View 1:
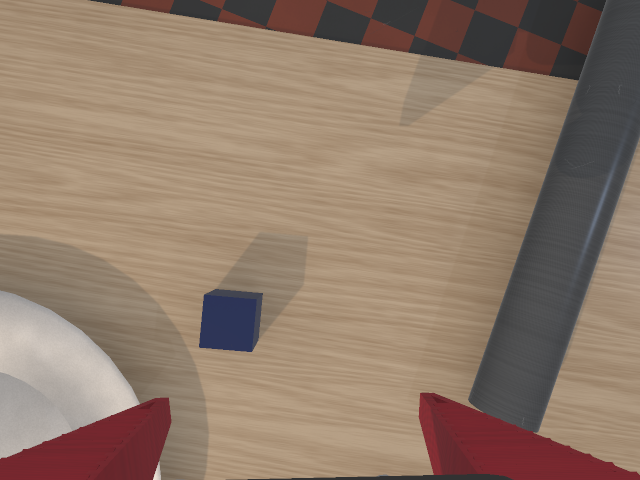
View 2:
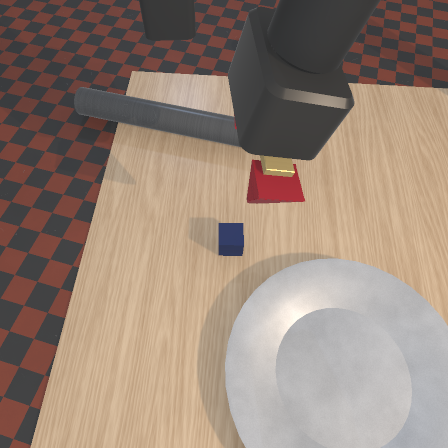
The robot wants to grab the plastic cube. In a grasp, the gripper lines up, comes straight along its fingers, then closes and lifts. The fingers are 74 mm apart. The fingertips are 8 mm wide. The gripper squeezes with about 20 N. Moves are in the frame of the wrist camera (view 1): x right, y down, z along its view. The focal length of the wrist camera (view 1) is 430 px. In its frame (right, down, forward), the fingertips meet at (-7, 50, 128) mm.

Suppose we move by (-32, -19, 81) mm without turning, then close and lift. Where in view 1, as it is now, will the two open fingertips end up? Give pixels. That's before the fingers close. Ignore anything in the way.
(162, 304) and (315, 302)

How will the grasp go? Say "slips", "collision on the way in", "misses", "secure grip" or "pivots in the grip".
secure grip

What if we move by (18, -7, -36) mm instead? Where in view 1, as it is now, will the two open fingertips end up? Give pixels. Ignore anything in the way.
(193, 446) and (540, 438)

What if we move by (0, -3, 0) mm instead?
(170, 399) and (419, 394)

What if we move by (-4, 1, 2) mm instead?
(157, 409) and (403, 404)

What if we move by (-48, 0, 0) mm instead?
(6, 409) and (257, 405)

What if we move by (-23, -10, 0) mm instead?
(92, 374) and (342, 370)

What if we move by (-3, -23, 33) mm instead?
(192, 312) and (389, 309)

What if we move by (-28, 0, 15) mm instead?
(101, 392) and (325, 387)
